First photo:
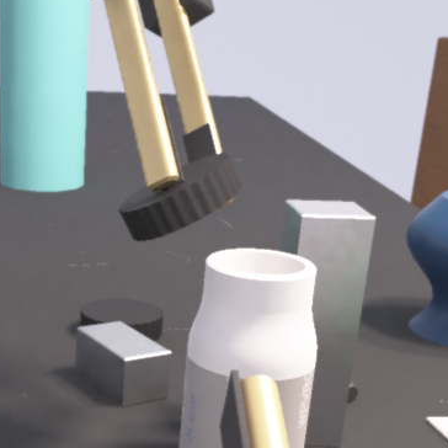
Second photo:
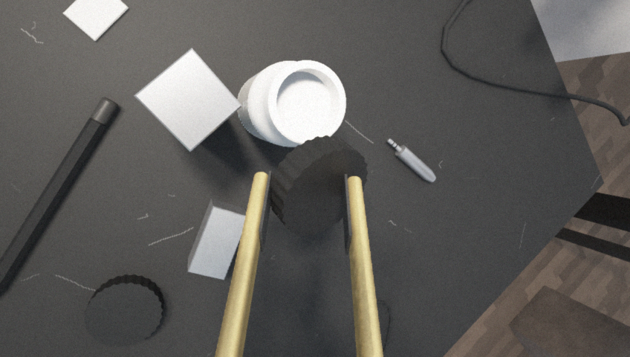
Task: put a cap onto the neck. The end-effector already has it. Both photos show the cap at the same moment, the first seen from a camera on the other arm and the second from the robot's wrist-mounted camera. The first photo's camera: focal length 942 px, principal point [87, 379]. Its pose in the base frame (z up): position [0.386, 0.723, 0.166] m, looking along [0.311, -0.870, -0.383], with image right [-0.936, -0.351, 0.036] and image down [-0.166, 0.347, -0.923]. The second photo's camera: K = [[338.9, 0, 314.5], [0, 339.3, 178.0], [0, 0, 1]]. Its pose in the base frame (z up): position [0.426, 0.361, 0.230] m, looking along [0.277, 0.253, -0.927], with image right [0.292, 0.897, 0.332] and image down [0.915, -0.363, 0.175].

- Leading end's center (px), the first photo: [187, 211]
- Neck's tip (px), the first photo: [260, 262]
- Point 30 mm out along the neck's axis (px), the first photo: [270, 173]
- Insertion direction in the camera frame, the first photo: [-0.04, 0.92, 0.38]
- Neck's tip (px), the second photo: [309, 103]
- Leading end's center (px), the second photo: [312, 179]
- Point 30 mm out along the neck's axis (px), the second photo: [334, 100]
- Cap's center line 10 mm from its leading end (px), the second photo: [325, 192]
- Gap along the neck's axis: 11.8 mm
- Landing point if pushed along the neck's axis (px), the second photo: [303, 175]
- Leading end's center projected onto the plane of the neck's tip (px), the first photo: [184, 243]

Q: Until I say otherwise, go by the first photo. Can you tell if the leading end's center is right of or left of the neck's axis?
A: Left

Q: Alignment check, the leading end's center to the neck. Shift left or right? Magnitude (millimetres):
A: 27.1 mm right

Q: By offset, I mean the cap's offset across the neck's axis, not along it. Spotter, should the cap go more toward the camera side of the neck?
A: Yes

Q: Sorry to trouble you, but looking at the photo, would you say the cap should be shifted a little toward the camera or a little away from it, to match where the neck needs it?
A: toward

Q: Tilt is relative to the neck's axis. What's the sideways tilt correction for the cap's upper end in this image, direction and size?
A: Right, 30°

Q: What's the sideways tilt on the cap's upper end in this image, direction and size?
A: Left, 30°
